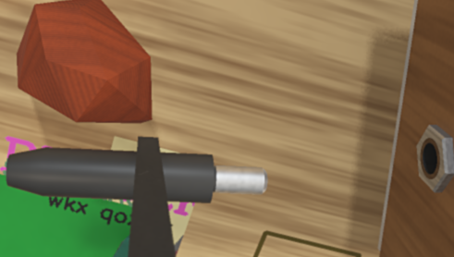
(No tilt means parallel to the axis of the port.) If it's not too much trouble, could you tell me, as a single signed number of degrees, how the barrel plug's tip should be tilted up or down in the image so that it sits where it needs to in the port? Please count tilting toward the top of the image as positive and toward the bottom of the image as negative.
+4°
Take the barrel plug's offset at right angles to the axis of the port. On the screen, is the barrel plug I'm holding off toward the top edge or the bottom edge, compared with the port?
bottom
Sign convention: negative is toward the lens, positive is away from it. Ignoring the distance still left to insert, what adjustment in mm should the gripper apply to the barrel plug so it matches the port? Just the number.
-1.6
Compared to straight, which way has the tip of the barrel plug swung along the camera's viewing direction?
Away from the camera
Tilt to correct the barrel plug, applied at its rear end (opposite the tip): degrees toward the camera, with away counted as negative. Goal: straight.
-3°
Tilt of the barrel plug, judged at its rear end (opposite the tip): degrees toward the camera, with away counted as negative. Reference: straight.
3°
